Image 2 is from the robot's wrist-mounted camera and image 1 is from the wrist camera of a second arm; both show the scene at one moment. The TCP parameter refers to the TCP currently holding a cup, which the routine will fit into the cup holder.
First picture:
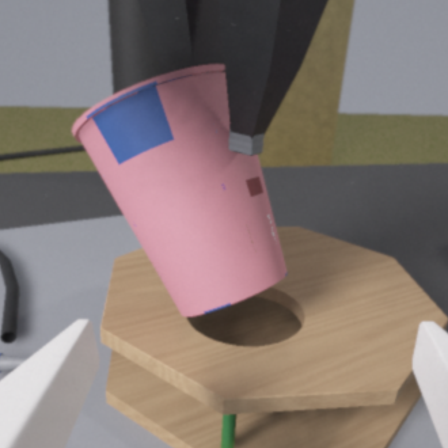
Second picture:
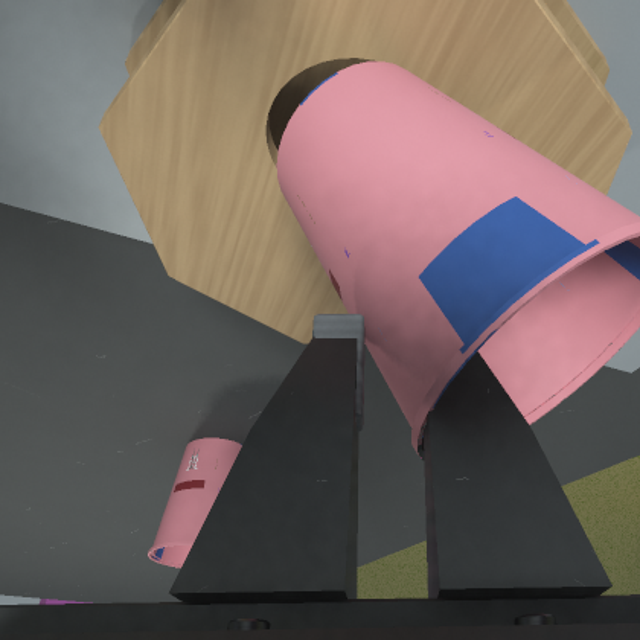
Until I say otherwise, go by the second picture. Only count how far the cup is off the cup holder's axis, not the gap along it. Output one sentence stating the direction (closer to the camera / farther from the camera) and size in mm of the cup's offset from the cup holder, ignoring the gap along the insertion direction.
The cup is 8 mm closer to the camera.

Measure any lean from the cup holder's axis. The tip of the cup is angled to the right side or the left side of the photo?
It is angled to the left side.

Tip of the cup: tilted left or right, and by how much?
Left by 32.3°
